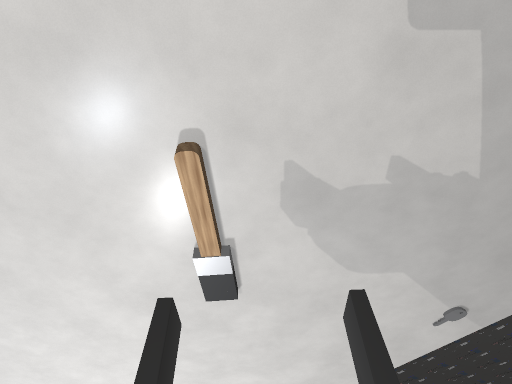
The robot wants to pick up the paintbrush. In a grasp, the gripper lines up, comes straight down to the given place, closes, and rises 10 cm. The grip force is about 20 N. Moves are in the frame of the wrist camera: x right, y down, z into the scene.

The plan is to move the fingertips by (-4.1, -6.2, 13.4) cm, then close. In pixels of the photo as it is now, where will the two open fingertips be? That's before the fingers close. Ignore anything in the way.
(162, 163) and (241, 160)

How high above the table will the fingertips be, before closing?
0.8 cm

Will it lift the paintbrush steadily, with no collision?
Yes

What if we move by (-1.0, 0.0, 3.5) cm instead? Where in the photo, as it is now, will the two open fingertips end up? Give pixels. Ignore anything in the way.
(173, 284) and (304, 279)

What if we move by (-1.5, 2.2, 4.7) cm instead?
(168, 323) and (289, 318)

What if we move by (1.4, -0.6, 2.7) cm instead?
(224, 274) and (361, 268)

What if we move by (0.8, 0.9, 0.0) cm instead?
(201, 338) and (369, 331)

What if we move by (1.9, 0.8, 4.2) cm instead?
(237, 297) and (362, 292)

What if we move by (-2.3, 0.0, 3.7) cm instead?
(144, 283) and (273, 277)
